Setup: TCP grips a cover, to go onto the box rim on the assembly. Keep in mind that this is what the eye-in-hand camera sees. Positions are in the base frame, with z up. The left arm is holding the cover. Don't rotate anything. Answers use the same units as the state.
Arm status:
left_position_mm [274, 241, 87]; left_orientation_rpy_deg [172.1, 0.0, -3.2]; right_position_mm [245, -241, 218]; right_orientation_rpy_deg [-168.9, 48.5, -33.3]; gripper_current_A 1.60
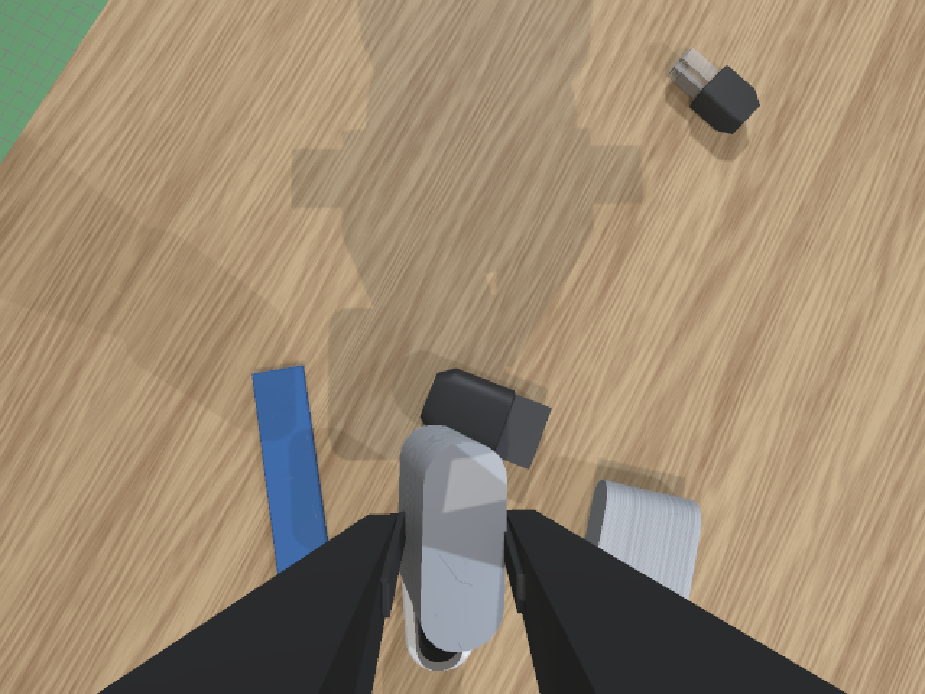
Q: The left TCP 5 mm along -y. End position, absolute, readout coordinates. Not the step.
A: [274, 236, 87]
